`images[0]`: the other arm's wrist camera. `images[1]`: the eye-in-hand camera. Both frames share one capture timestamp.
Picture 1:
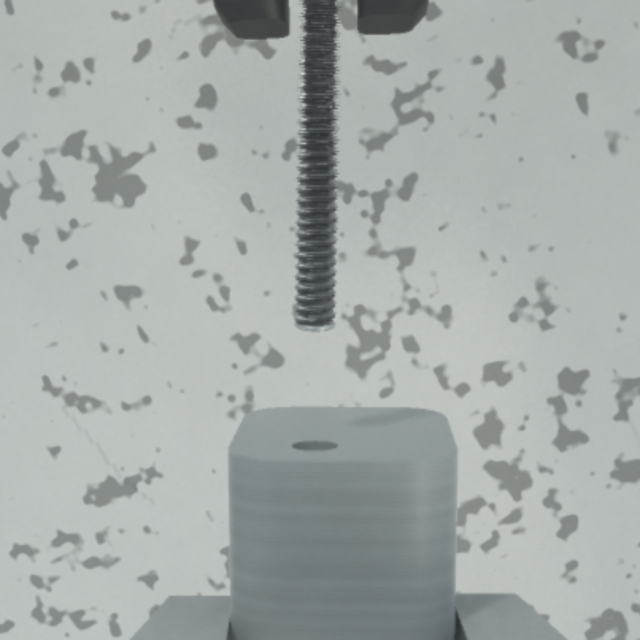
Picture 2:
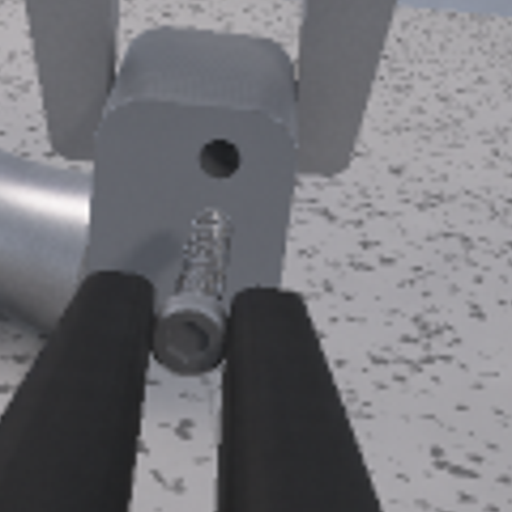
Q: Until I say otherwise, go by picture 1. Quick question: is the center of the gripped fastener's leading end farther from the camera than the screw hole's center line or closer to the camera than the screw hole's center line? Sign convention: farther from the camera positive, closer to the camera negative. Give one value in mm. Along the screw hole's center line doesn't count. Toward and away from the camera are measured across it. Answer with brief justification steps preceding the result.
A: Picture 1: tip at (314, 327), screw hole at (314, 445)
Picture 2: tip at (213, 227), screw hole at (219, 159)
Let g be the gap along the axis, d the offset away from picture 1's camera, and s the offset to the right in picture 1
s ≈ 0.0 mm
In picture 1 it looks 11.1 mm out along the axis: 0.98 g + 0.22 d = 11.1
In picture 2 it looks 6.8 mm out along the axis: 0.34 g + 0.94 d + 0.04 s = 6.8
Solving: g = 10.6 mm, d = 3.4 mm
So: 3.4

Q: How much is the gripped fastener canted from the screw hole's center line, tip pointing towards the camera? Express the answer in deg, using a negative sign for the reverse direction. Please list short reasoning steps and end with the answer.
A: If it were straight, the gripped fastener would be seen about 83° from end-on
It's seen about 76° from end-on
Its back end leans 83 - 76 = 7° closer to the camera, so its tip points farther from the camera
So: -7
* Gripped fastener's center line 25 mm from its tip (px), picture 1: (319, 47)
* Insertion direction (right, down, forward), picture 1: [0.01, 0.98, 0.20]
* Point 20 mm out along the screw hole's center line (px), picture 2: (211, 232)
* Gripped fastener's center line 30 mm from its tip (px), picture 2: (191, 329)
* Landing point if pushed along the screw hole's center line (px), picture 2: (217, 188)
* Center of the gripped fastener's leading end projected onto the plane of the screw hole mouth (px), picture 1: (315, 438)

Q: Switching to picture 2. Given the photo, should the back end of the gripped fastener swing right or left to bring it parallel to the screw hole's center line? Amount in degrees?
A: Right, 1°

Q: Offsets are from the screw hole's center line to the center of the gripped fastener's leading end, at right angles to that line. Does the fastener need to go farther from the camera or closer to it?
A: Closer to the camera, by 3.3 mm.

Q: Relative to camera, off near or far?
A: Far
